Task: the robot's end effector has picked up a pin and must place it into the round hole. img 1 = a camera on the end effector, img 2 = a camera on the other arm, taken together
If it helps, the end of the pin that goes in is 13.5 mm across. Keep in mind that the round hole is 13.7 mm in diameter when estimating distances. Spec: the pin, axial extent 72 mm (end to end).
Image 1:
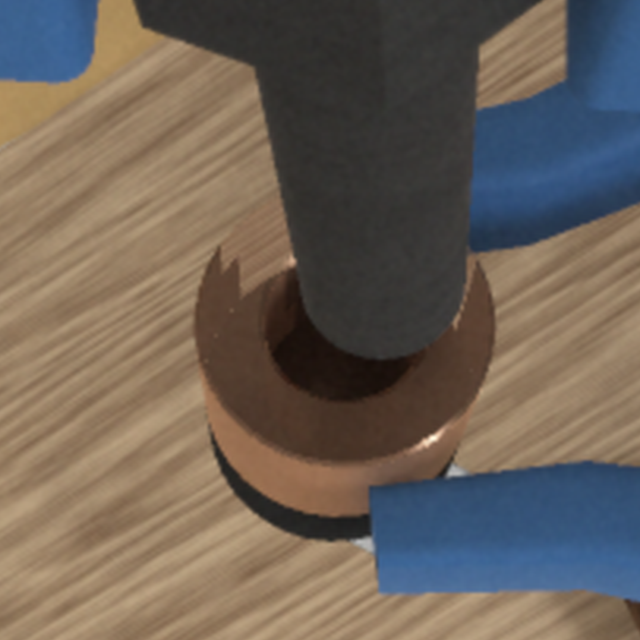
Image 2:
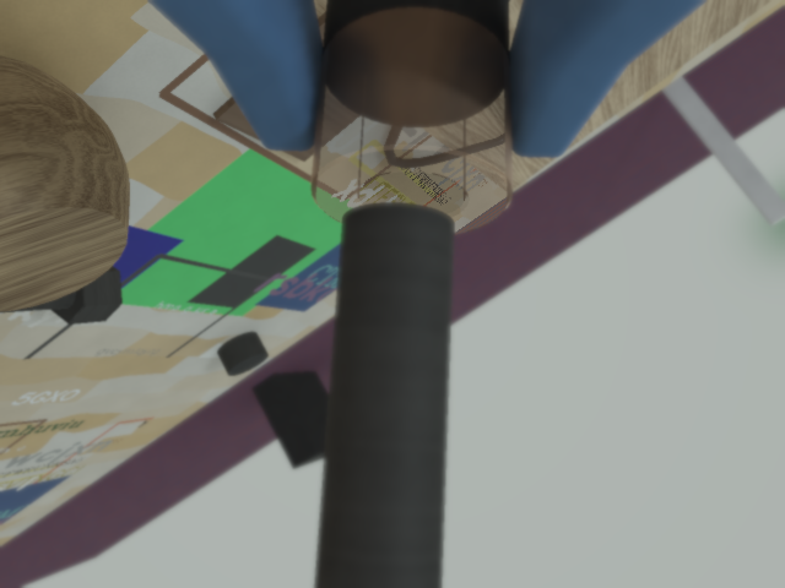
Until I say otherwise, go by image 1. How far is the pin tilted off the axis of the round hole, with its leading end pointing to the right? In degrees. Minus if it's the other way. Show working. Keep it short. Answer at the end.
Leading end at (382, 280)
30 mm back along its center line: (370, 112)
If it were straight, that would be at (410, 114)
The difference has a component of 39.8 px to the left
At about 15.55 px/mm, that's 39.8 / 15.55 = 2.6 mm
Its rear end leans asin(2.6 / 30) = 5° that way, so its leading end points to the right
Answer: 5
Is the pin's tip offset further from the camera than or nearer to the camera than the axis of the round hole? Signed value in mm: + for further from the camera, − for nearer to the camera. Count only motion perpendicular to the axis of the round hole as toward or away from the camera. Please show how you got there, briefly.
Image 1: leading end at (382, 280), round hole at (344, 320)
Image 2: leading end at (398, 223), round hole at (411, 200)
Let g be the gap along the axis, d the offset away from image 1's camera, and s the offset to the right in image 1
s ≈ 2.7 mm
In image 1 it looks 3.6 mm out along the axis: 0.33 g + 0.94 d - 0.03 s = 3.6
In image 2 it looks 2.8 mm out along the axis: 0.89 g - 0.11 d - 0.43 s = 2.8
Solving: g = 4.7 mm, d = 2.3 mm
Answer: 2.3
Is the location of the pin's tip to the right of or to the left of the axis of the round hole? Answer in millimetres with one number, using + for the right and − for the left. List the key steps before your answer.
Leading end at (382, 280), round hole at (344, 320)
Gap along the axis ≈ 4.7 mm
Pushed straight in, it lands at (379, 300)
Its miss has a component of 31.6 px to the right
Scale that way ≈ 11.86 px/mm
Offset = 31.6 / 11.86 = 2.7 mm
Answer: 2.7
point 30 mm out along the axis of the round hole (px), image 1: (361, 171)
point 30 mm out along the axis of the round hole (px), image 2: (403, 440)
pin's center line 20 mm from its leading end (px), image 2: (389, 390)
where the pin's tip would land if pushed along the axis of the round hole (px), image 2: (399, 188)
